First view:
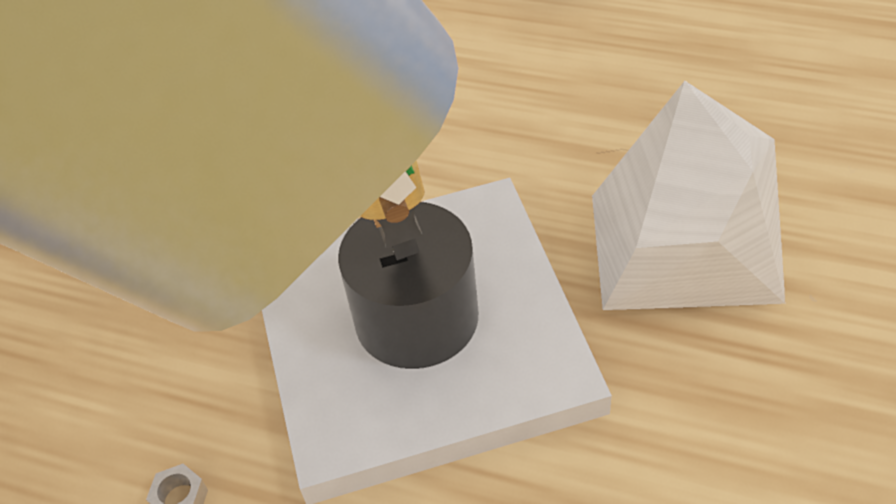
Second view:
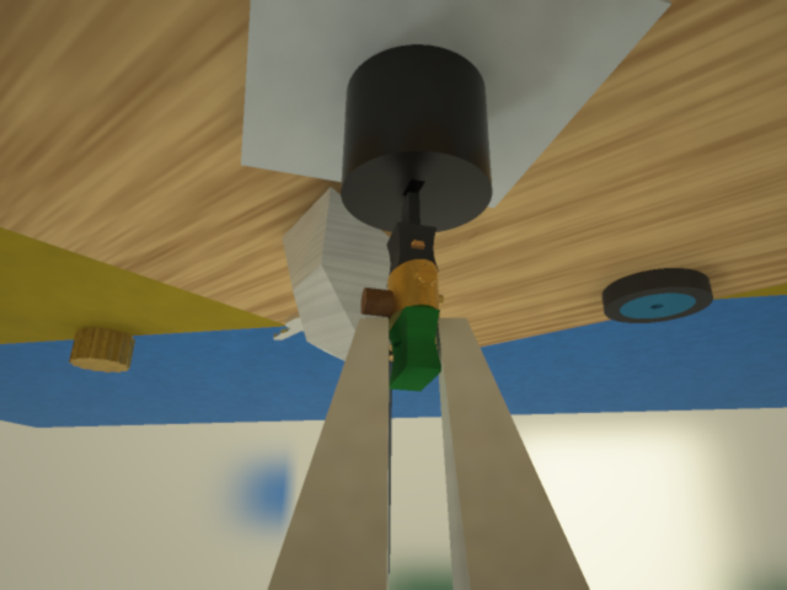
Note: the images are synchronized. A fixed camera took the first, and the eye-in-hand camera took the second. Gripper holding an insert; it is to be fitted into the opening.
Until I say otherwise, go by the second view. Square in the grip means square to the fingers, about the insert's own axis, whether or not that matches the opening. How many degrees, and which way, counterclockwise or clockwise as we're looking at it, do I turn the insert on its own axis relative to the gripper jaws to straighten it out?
15 degrees counterclockwise
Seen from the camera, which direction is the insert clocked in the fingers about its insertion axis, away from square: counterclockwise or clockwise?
clockwise
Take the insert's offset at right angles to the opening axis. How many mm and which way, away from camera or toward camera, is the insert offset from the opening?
3.7 mm away from the camera.
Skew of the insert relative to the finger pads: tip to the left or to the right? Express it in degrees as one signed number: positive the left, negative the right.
0
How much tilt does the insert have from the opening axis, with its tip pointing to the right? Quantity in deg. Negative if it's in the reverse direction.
-1
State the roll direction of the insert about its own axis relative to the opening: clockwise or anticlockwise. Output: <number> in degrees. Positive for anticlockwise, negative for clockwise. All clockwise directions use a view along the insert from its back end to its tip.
1
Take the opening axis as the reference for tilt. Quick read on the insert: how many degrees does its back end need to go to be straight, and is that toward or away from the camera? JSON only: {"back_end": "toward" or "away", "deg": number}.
{"back_end": "away", "deg": 5}
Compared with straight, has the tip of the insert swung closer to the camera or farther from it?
farther
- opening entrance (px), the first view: (393,259)
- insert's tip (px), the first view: (407,252)
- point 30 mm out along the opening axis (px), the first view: (378,181)
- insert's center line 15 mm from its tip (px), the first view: (395,216)
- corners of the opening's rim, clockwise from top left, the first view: (379,258), (405,251), (408,260), (382,268)
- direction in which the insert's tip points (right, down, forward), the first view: [0.15, 0.60, 0.78]
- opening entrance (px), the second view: (413,188)
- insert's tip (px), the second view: (410,200)
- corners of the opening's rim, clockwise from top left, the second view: (411,178), (425,181), (415,197), (402,195)
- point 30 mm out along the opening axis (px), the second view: (413,309)
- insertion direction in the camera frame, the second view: [0.01, -0.92, 0.38]
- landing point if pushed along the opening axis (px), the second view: (410,197)
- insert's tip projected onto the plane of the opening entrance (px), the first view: (407,254)
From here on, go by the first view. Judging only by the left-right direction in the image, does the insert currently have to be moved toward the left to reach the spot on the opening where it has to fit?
Yes
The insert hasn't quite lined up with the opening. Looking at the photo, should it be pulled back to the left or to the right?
It should be pulled back to the left.
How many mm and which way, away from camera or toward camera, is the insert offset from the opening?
0.8 mm away from the camera.
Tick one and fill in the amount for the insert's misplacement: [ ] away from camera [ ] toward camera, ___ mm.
Away from camera, 0.8 mm
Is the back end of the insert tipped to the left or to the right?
left
